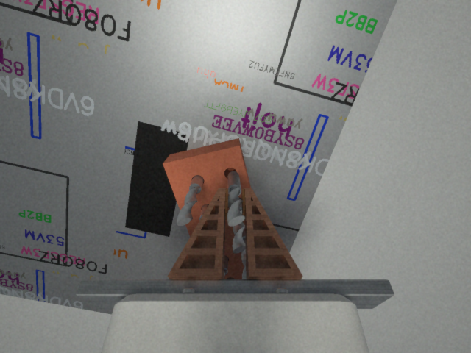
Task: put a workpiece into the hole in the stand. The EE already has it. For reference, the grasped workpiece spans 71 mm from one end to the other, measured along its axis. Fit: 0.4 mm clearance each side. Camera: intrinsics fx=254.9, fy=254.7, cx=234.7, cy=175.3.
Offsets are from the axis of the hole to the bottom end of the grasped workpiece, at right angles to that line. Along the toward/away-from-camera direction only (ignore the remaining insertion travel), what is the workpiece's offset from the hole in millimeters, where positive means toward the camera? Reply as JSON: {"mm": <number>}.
{"mm": -1}
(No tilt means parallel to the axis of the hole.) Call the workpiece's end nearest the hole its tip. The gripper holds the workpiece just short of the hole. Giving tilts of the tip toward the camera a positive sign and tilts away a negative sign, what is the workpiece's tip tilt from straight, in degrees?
-7°
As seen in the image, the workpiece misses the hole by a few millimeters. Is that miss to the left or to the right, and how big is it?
To the right, 2 mm
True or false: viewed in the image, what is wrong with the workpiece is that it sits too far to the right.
True
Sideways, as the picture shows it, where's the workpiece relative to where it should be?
Too far right
